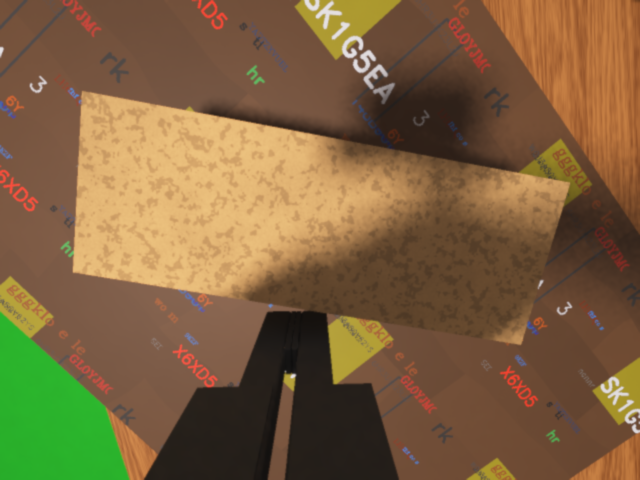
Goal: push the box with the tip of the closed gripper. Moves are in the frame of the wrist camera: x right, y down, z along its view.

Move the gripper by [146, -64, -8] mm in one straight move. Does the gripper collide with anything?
Yes

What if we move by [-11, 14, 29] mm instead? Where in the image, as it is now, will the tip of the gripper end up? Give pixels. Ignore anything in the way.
[282, 331]

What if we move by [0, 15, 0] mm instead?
[296, 352]

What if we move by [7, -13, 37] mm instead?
[313, 283]

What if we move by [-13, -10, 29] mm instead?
[278, 291]

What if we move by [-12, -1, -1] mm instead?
[272, 320]

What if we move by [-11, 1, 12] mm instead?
[278, 317]
